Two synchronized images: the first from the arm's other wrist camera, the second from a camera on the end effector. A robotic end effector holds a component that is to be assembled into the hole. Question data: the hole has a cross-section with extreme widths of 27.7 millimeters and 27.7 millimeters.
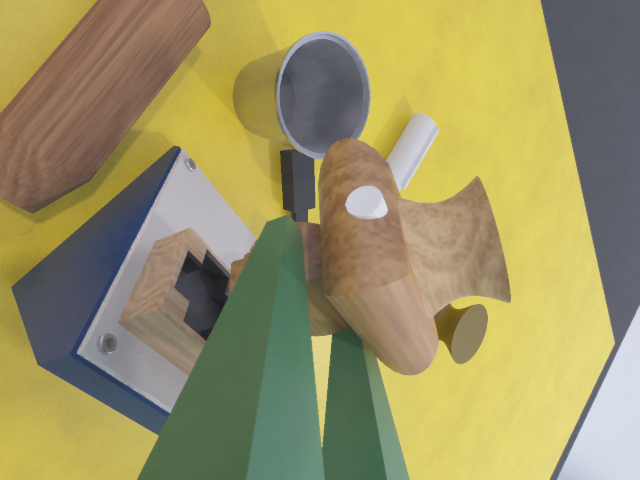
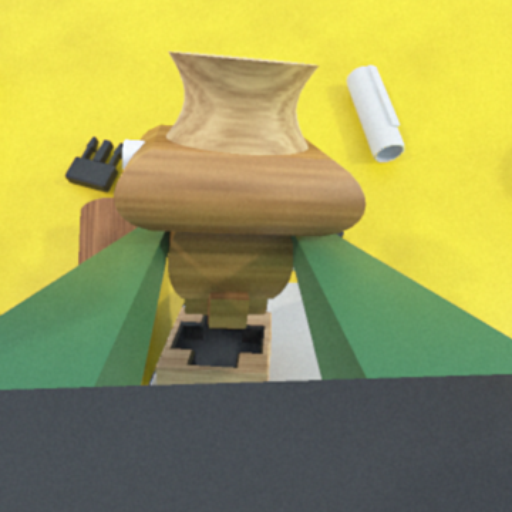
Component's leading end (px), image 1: (249, 296)
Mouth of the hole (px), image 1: (211, 296)
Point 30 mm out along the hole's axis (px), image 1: (292, 270)
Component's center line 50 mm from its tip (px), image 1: (409, 259)
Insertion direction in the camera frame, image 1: [-0.89, 0.30, 0.33]
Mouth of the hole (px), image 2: (219, 336)
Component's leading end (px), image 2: (224, 305)
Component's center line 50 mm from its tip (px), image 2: (237, 146)
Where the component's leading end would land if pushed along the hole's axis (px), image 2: (225, 342)
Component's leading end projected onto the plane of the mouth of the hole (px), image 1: (213, 307)
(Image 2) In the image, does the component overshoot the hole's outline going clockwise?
No.
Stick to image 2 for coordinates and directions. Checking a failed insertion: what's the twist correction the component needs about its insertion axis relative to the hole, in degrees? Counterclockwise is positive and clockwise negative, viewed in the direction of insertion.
-12°
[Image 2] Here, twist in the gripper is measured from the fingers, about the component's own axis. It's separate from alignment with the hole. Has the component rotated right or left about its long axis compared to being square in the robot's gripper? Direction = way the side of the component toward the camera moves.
Right
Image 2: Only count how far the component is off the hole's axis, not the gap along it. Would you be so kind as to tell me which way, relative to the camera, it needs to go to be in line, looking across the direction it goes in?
Away from the camera
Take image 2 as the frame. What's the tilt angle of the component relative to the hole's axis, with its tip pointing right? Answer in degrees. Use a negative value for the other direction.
-5
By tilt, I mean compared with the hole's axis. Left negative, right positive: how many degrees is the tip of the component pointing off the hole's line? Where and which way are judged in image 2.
-5°
